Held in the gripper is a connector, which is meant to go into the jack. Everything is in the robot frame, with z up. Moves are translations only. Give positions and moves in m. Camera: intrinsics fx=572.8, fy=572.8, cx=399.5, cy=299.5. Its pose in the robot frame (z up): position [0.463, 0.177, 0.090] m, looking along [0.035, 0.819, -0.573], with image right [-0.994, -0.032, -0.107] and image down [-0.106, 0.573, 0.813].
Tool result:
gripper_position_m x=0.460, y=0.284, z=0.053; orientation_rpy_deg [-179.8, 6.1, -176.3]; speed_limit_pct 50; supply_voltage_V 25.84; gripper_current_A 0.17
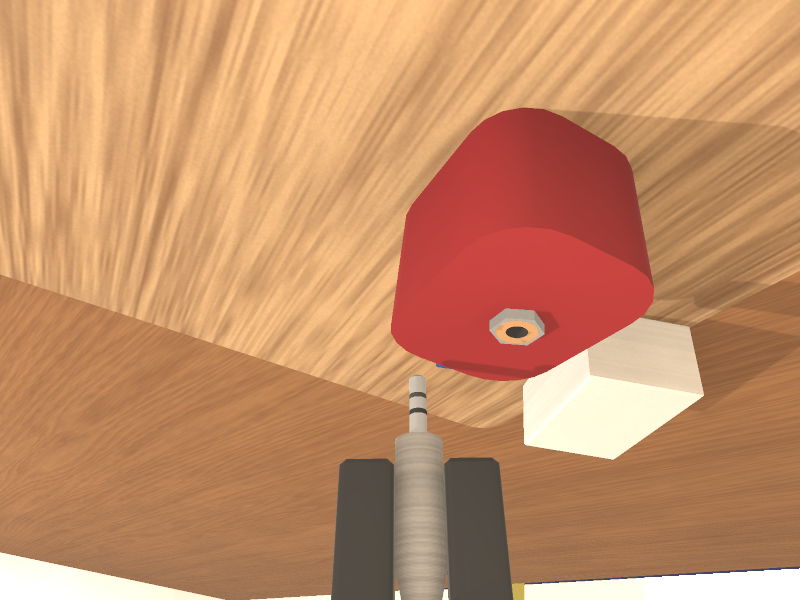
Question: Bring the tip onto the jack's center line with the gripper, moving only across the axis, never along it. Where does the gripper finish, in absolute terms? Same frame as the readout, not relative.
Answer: x=0.443, y=0.266, z=0.053
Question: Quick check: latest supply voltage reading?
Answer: 25.84 V
